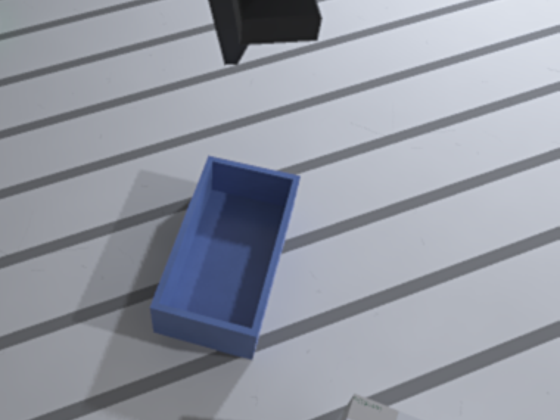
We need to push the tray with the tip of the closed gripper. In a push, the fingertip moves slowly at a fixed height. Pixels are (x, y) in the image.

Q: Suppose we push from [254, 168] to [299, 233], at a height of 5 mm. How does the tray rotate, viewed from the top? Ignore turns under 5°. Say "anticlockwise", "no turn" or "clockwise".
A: clockwise
